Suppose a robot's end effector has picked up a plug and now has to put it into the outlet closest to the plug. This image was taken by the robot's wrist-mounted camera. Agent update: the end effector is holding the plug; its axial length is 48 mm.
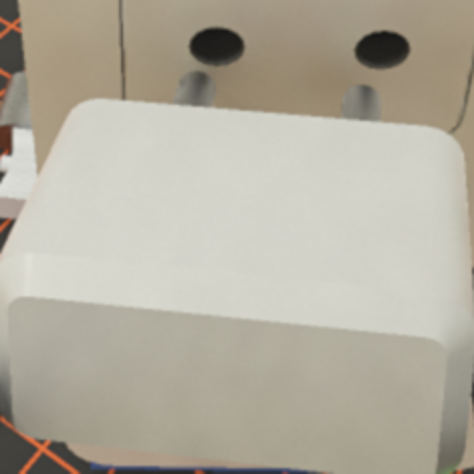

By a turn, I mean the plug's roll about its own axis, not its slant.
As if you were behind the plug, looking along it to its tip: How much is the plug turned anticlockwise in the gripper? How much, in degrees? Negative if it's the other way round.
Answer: -1
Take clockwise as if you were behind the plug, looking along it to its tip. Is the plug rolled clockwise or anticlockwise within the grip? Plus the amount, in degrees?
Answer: clockwise, 1°
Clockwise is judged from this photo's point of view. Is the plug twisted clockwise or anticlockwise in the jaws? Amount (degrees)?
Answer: clockwise, 1°
